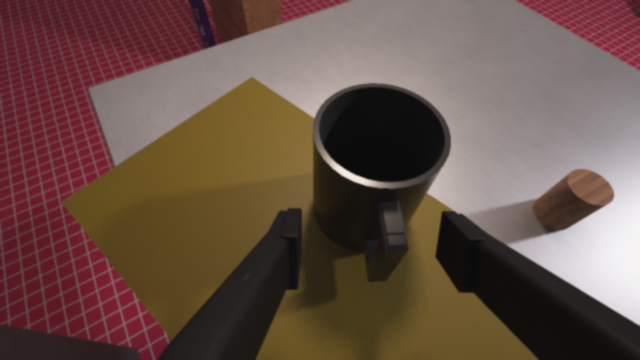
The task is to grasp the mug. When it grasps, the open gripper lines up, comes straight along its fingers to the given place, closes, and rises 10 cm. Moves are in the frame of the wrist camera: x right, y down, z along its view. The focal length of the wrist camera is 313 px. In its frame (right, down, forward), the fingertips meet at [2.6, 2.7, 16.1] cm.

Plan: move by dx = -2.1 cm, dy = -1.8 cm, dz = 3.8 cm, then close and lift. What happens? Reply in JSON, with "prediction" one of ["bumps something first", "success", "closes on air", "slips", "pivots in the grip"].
{"prediction": "bumps something first"}

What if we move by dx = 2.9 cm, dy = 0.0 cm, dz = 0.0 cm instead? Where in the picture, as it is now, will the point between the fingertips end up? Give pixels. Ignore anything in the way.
[427, 233]

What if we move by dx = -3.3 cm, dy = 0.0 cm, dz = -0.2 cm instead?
[306, 233]

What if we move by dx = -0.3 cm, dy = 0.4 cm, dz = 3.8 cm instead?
[355, 229]

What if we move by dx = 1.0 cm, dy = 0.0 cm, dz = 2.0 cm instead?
[382, 227]
